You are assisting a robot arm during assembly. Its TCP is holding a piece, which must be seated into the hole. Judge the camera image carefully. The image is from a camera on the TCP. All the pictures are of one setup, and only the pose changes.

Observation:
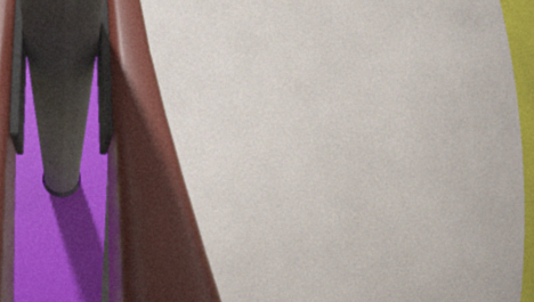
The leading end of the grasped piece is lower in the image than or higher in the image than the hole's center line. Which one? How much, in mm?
0.0 mm
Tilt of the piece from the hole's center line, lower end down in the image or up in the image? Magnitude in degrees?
0 degrees

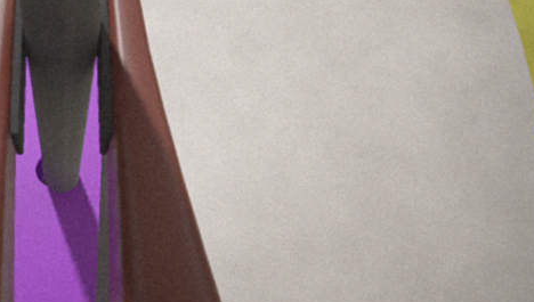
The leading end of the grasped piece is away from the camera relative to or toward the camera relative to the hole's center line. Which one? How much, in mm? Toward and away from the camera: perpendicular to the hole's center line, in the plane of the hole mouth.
Toward, 3.0 mm
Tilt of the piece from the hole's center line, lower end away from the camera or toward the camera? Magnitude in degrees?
Away, 8 degrees
